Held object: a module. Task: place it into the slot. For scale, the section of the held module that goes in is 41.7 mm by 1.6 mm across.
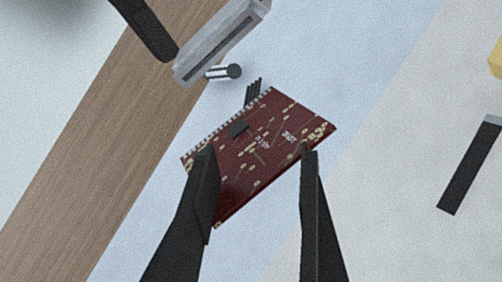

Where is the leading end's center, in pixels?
(227, 122)
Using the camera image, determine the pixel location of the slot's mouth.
(216, 50)
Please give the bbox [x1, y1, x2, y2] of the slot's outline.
[181, 15, 253, 82]
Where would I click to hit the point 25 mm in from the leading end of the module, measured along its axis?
(244, 142)
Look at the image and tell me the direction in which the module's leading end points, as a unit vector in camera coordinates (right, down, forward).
[-0.39, -0.28, 0.88]
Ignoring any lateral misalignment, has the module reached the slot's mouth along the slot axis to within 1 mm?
No
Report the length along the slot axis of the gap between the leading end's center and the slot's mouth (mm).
35.9
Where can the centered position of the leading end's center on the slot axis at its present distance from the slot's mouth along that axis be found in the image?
(199, 103)
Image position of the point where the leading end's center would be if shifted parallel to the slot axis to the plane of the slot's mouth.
(239, 69)
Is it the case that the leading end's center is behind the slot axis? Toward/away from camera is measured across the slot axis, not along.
Yes
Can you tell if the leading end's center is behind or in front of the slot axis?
Behind
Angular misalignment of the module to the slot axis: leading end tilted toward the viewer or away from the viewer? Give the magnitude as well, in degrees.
29° away
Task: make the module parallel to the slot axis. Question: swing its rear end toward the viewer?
No
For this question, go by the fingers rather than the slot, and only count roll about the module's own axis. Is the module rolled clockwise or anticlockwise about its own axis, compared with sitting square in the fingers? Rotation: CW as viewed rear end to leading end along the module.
Anticlockwise
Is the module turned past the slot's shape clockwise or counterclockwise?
clockwise
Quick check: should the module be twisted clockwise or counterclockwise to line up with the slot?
counterclockwise
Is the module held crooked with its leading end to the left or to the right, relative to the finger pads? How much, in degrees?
24° left
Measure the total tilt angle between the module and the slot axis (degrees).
32
